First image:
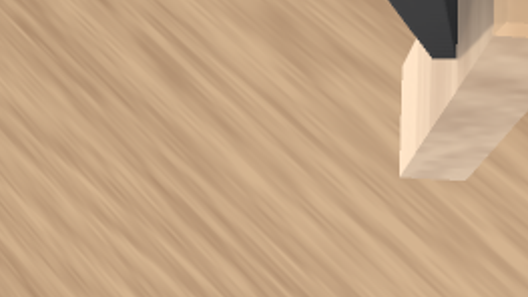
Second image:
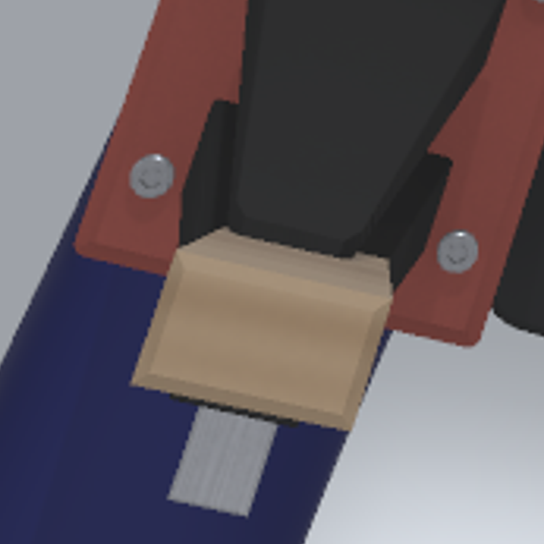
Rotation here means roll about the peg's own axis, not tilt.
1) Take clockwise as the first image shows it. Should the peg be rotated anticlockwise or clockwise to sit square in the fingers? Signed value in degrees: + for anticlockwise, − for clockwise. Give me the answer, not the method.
0.9
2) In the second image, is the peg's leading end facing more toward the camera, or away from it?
Toward
